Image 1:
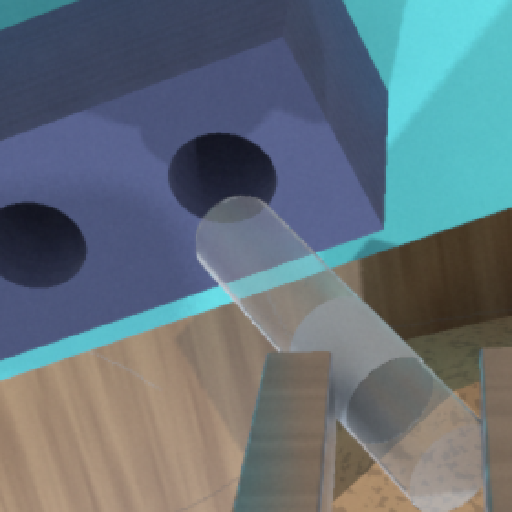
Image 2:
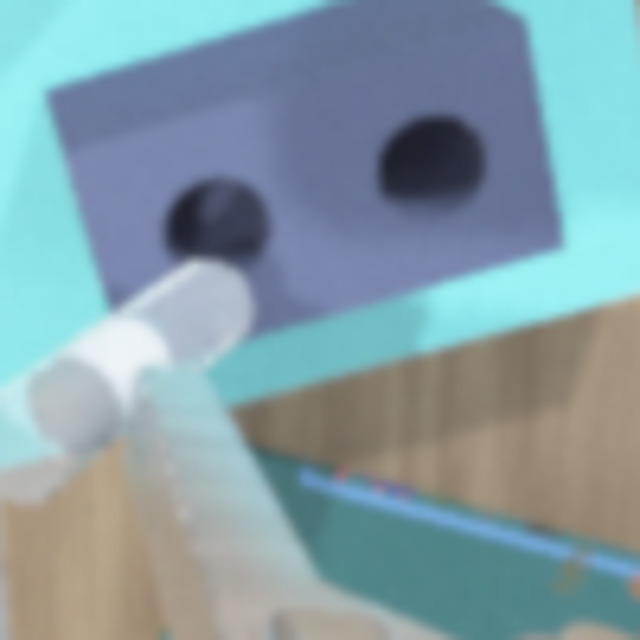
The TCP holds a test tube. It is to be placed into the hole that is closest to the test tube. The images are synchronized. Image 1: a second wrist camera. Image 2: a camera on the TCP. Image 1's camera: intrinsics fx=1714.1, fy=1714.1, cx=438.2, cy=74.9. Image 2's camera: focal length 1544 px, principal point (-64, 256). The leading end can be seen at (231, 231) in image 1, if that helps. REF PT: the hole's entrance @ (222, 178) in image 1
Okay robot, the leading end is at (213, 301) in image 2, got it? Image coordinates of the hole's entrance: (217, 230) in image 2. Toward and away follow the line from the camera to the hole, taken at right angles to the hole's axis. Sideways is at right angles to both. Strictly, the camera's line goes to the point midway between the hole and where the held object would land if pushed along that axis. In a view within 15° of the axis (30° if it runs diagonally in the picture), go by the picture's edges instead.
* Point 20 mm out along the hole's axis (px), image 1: (202, 293)
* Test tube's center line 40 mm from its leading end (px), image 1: (449, 464)
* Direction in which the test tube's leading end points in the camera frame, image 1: [-0.54, -0.41, 0.73]
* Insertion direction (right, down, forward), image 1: [-0.01, -0.51, 0.86]
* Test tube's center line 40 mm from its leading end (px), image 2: (18, 446)
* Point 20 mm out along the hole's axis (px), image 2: (256, 298)
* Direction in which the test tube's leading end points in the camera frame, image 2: [0.52, -0.26, 0.81]
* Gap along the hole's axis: 13.7 mm
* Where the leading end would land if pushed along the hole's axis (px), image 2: (190, 254)
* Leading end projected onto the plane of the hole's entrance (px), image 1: (243, 155)

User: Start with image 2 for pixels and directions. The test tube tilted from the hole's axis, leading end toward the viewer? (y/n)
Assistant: No

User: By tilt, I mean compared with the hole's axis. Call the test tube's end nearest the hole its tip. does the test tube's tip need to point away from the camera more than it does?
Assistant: no

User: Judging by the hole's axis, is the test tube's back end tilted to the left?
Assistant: Yes

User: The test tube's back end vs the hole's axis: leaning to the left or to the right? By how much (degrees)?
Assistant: Left, 27°

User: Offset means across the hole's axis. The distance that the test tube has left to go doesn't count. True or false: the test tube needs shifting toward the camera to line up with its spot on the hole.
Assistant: True

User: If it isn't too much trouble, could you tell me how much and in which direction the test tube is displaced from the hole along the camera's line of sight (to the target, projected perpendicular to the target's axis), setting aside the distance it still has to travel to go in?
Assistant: 1.1 mm away from the camera
